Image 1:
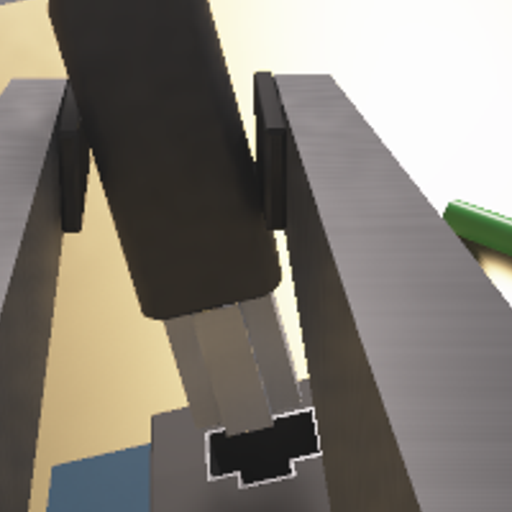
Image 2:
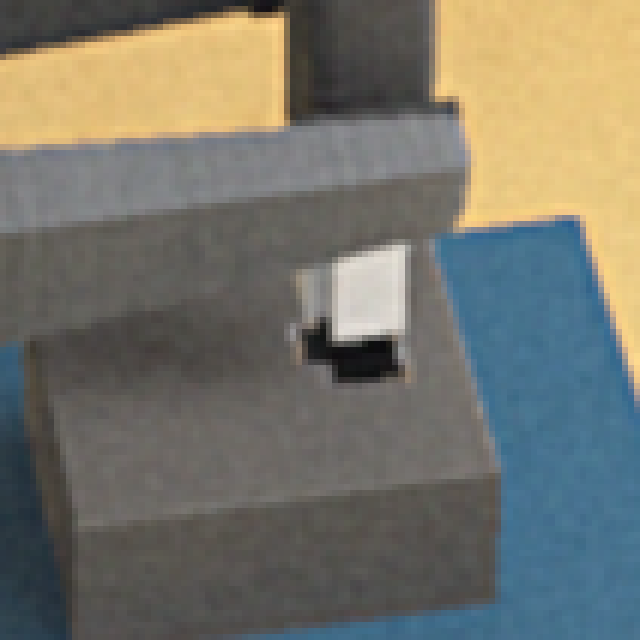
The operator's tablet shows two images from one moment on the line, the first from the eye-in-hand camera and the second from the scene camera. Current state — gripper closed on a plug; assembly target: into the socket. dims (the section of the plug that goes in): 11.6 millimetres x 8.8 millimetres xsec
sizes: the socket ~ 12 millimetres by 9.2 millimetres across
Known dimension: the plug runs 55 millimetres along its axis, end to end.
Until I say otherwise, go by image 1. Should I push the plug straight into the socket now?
Yes. It's lined up and straight, so slide it straight in.

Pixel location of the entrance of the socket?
[262, 443]

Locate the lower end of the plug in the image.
[247, 399]

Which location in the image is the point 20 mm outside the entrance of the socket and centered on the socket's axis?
[214, 285]

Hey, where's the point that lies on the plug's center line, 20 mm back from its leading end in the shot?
[199, 237]

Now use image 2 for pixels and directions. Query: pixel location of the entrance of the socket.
[358, 339]

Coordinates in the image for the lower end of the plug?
[358, 295]

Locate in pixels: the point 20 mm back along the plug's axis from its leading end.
[359, 143]

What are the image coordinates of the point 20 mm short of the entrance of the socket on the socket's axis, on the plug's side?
[359, 188]

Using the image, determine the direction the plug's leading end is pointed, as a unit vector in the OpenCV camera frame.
[0.08, 0.72, 0.69]

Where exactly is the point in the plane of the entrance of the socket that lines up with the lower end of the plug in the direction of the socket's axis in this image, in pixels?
[358, 338]

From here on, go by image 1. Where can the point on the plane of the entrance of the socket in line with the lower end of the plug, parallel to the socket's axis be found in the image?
[261, 444]
